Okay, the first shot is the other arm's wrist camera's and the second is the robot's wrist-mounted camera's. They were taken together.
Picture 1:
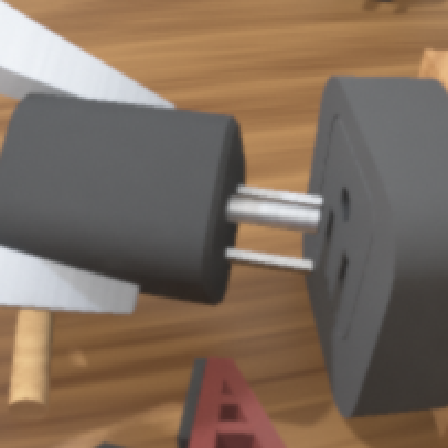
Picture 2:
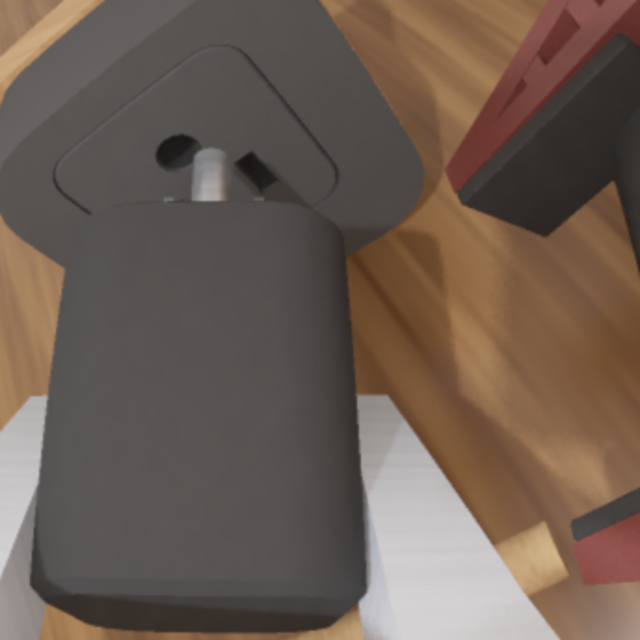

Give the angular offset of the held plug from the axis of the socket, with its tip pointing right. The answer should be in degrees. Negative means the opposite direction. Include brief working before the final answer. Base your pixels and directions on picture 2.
Tip at [213, 186]
50 mm back along its center line: [204, 547]
If it were straight, that would be at [317, 507]
The difference has a component of 125.6 px left
At about 9.71 px/mm, that's 125.6 / 9.71 = 12.9 mm
Its rear end leans asin(12.9 / 50) = 15° that way, so its tip points right
So: 15

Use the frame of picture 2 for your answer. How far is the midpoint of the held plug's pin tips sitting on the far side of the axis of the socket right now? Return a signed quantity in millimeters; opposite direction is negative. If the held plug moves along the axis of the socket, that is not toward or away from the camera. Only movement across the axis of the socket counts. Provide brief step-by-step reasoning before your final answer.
Picture 2: tip at [213, 186], socket at [203, 177]
Picture 1: tip at [319, 230], socket at [340, 228]
Let g be the gap along the axis, d the offset away from picture 2's camera, and s the offset to the right in picture 2
s ≈ 1.0 mm
In picture 2 it looks 1.7 mm out along the axis: 0.62 g + 0.78 d - 0.01 s = 1.7
In picture 1 it looks 3.9 mm out along the axis: 0.97 g + 0.23 d - 0.11 s = 3.9
Solving: g = 4.5 mm, d = -1.3 mm
So: -1.3

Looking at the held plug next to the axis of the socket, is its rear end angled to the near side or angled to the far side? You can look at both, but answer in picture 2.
far side

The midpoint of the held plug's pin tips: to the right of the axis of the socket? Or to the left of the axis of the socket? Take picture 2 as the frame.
right

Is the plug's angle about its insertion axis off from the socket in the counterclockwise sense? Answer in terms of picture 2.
No.

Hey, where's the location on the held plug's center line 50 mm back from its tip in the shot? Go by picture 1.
[65, 193]

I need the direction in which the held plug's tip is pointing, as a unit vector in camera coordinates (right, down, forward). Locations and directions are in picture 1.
[0.98, 0.15, -0.12]

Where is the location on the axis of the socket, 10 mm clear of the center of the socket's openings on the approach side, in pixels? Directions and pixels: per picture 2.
[217, 220]

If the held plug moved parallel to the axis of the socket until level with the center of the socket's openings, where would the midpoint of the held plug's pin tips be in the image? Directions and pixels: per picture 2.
[207, 168]

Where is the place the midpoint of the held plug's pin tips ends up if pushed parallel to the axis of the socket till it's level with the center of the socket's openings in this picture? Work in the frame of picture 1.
[342, 229]

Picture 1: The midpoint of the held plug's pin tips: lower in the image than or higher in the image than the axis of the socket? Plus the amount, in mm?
lower, 0.3 mm
